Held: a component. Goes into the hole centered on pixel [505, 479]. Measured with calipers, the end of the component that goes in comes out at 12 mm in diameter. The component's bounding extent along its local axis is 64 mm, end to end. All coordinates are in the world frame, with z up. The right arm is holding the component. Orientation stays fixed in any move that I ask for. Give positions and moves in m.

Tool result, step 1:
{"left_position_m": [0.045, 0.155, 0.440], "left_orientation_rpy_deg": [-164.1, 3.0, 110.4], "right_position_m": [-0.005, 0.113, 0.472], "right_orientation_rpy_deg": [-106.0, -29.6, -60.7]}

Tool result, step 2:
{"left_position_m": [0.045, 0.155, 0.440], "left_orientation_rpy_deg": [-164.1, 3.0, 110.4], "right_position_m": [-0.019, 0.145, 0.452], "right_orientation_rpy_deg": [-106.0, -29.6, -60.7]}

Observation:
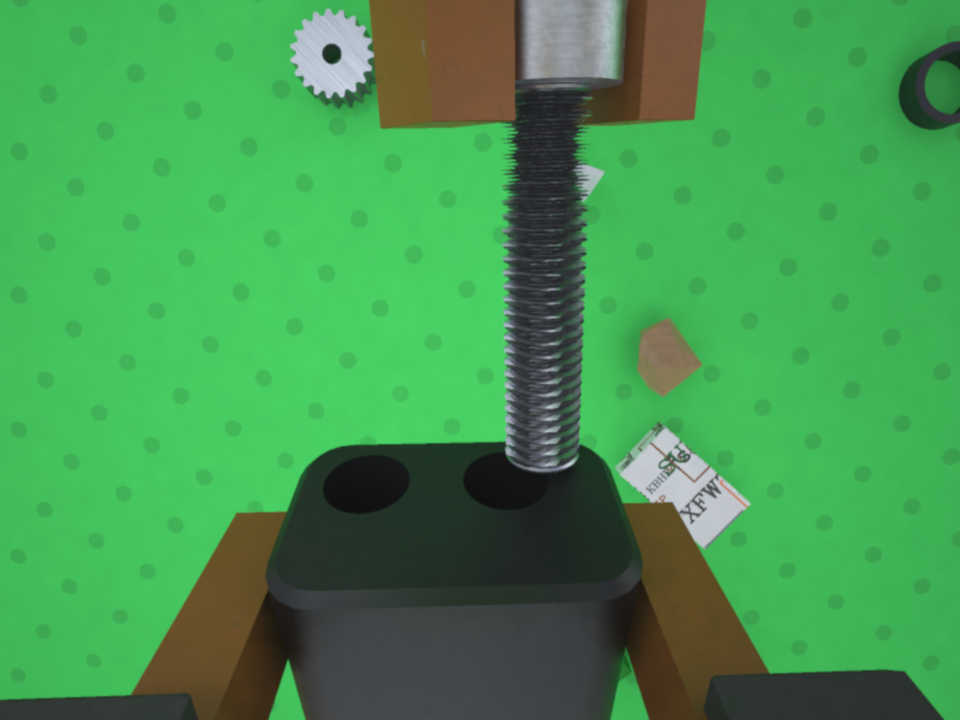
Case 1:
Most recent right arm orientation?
[-106.0, -29.6, -60.7]
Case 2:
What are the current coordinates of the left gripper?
[0.045, 0.155, 0.440]
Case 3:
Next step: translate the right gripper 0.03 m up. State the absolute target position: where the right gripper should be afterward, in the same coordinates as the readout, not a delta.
[-0.019, 0.145, 0.482]
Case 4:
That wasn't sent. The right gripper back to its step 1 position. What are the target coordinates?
[-0.005, 0.113, 0.472]
